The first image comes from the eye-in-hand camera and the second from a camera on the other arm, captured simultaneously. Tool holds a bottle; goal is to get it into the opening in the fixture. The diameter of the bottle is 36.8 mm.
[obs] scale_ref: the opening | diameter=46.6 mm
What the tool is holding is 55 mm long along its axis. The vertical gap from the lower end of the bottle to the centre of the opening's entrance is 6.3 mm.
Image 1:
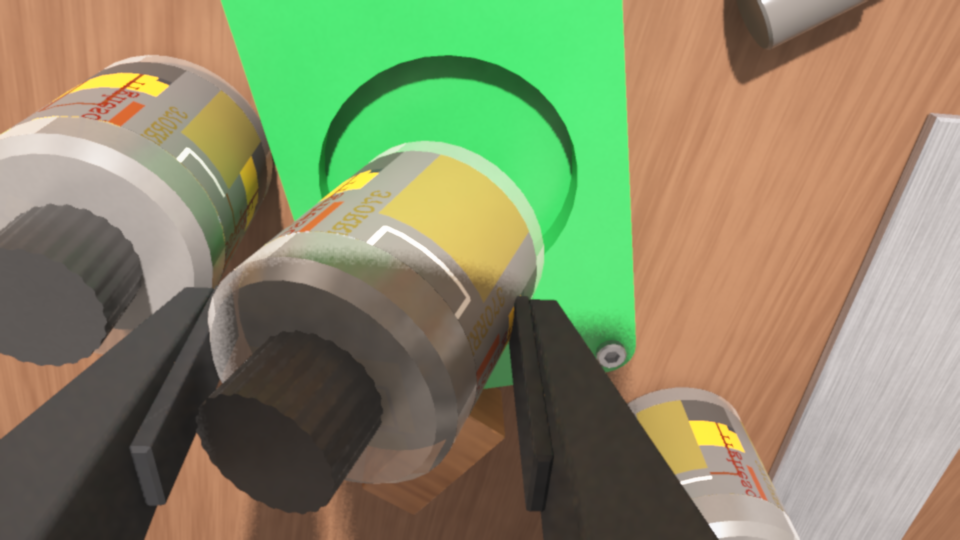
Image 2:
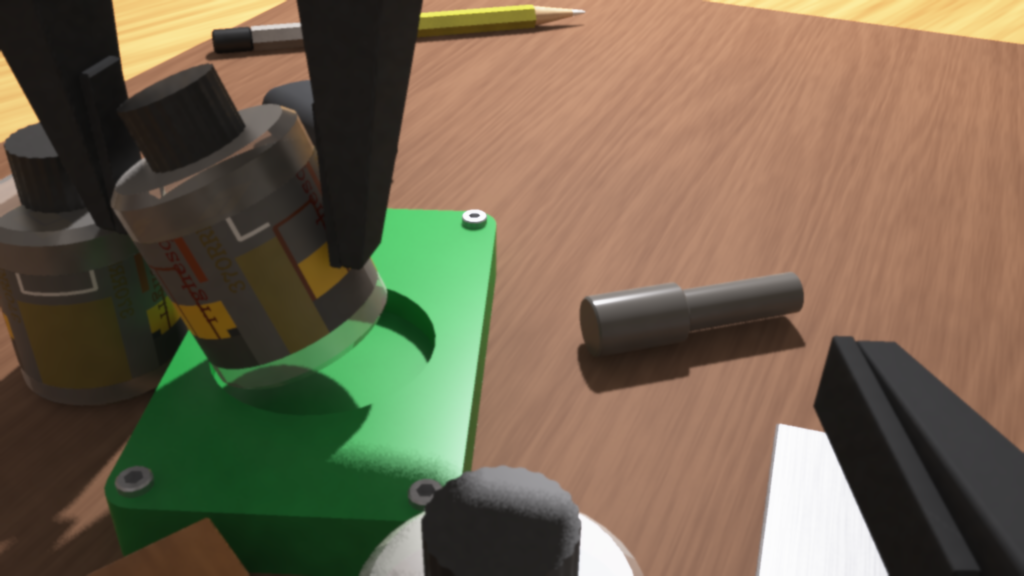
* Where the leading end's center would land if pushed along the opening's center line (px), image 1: [447, 219]
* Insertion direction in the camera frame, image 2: [-0.01, 0.83, 0.55]
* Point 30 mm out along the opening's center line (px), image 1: [447, 274]
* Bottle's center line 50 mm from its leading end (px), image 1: [288, 426]
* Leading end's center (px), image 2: [306, 336]
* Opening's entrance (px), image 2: [323, 342]
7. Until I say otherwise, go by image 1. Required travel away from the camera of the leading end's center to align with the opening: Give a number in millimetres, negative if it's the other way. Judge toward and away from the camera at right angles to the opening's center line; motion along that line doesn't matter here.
-7
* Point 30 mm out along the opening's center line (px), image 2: [309, 216]
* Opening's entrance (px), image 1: [449, 185]
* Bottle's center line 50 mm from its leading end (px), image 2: [179, 112]
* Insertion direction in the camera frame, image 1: [-0.03, -0.53, 0.85]
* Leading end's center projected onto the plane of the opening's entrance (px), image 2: [310, 361]
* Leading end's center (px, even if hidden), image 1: [447, 235]
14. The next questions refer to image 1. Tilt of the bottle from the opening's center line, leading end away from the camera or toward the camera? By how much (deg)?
Toward, 1°
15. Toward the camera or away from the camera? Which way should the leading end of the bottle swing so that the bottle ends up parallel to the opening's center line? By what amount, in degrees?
Away, 1°
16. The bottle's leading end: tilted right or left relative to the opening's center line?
Right
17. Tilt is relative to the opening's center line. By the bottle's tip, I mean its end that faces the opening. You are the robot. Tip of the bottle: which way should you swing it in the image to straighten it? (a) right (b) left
b
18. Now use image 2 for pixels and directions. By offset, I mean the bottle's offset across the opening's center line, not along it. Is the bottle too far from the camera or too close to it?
Too close to the camera, by 6 mm.
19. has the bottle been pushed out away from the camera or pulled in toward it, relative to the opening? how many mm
pulled in toward the camera, 6 mm
